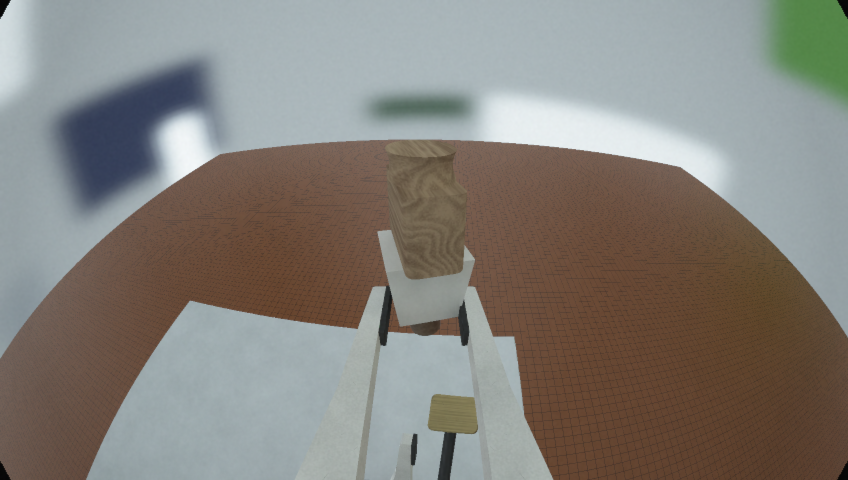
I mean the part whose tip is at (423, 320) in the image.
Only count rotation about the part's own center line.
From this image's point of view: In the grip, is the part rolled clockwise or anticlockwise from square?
Anticlockwise
